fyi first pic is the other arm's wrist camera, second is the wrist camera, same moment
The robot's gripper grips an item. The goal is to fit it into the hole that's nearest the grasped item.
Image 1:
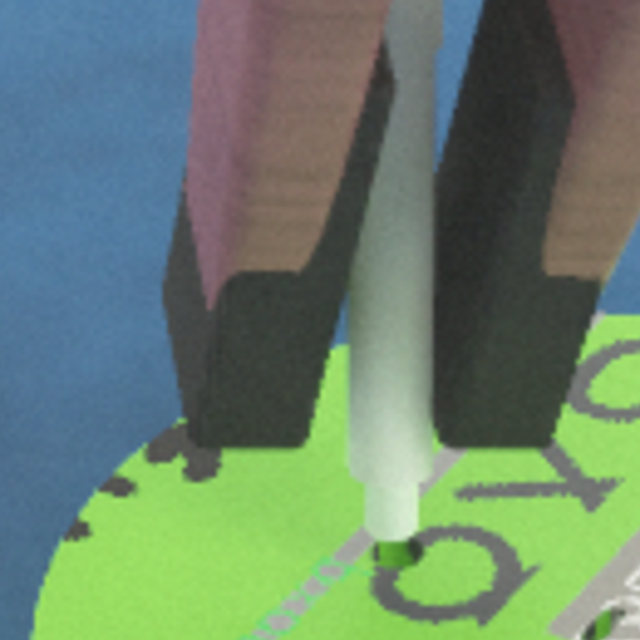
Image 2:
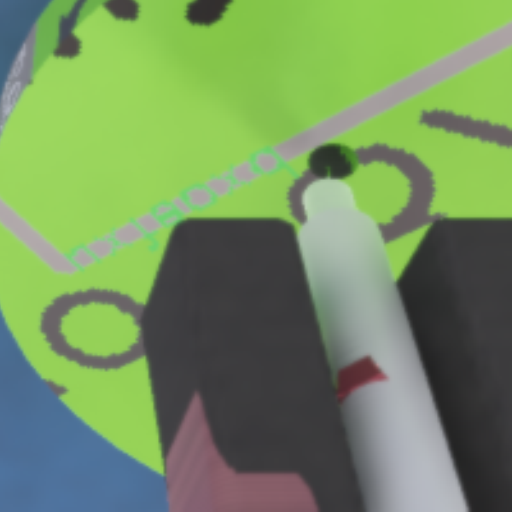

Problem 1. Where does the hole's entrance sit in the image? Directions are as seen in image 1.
(397, 552)
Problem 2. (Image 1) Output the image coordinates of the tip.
(391, 528)
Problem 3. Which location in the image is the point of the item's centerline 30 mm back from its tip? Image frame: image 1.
(389, 133)
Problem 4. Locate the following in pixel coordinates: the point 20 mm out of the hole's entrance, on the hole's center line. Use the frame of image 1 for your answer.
(384, 315)
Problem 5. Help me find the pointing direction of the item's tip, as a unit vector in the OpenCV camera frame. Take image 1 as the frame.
[-0.03, 0.80, 0.59]
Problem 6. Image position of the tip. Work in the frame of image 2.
(327, 196)
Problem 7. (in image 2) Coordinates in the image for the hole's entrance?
(333, 161)
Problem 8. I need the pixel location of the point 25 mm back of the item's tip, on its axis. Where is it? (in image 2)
(397, 451)
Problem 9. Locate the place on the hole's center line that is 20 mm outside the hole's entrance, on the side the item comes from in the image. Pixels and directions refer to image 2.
(363, 362)
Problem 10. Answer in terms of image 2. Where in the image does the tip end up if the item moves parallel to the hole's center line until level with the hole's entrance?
(323, 170)
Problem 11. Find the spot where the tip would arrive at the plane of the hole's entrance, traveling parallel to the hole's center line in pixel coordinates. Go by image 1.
(393, 561)
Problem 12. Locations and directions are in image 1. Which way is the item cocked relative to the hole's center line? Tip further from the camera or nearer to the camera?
Nearer
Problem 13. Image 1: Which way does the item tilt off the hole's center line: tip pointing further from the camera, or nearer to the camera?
Nearer
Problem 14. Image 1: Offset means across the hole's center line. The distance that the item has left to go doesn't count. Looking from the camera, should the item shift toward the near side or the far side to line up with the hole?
Far side
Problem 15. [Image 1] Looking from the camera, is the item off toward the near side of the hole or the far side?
Near side
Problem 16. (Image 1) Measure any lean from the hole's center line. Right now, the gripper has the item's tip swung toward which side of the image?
Left
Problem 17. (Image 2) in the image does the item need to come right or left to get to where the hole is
right
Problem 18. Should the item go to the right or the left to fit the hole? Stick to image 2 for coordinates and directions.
It should go to the right.
